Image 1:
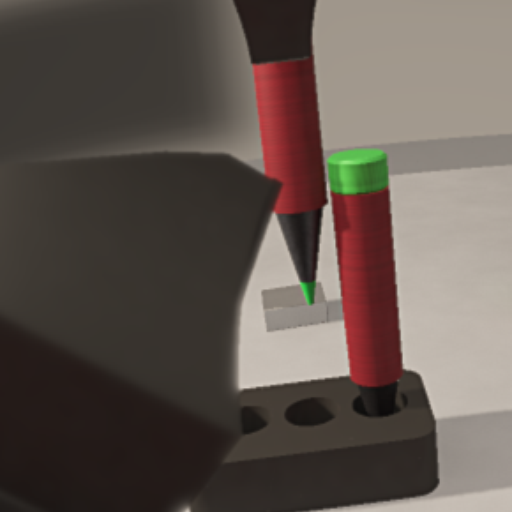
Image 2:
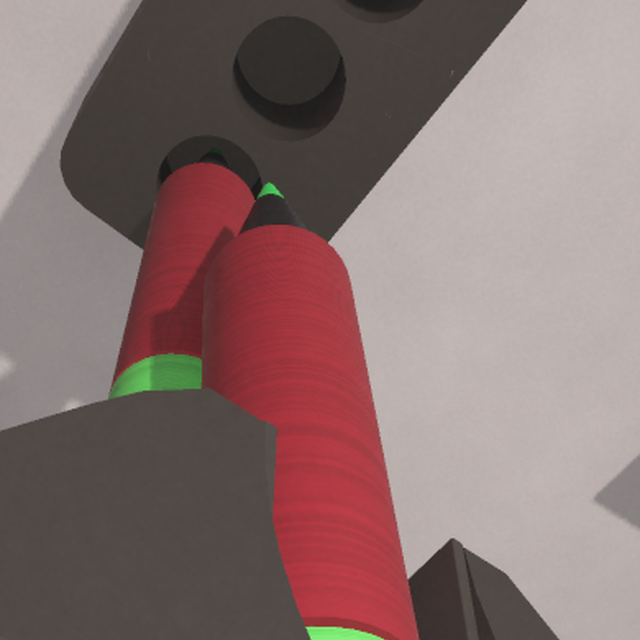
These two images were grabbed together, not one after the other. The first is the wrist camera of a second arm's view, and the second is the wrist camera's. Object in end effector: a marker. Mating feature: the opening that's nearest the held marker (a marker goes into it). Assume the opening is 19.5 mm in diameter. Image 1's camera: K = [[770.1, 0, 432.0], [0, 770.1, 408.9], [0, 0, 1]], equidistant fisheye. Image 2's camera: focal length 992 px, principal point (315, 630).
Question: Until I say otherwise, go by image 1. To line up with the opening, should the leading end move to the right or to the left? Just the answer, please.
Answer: Left

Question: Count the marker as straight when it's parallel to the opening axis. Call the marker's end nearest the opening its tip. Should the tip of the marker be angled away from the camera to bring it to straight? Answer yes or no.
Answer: yes

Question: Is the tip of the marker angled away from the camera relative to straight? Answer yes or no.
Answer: no
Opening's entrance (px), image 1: (311, 411)
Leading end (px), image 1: (311, 304)
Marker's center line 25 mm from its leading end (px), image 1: (301, 228)
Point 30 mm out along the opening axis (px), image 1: (300, 332)
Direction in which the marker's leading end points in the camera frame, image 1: [0.06, 0.88, 0.47]
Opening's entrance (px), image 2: (289, 81)
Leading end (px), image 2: (269, 189)
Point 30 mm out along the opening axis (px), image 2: (289, 141)
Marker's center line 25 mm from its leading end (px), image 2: (275, 270)
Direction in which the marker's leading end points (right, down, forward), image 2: [-0.07, -0.72, 0.69]
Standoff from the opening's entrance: 0.040 m
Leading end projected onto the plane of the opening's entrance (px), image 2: (271, 103)
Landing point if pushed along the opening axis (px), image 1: (325, 410)
